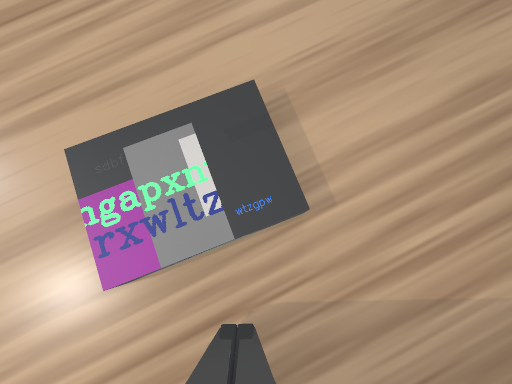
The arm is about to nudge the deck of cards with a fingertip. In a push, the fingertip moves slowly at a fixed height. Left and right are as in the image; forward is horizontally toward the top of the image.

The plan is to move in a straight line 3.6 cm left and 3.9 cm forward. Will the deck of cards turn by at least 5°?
Yes.

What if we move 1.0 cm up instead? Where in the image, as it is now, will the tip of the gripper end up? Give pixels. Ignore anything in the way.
(235, 343)

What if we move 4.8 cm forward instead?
(239, 212)

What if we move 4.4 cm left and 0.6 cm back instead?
(126, 348)
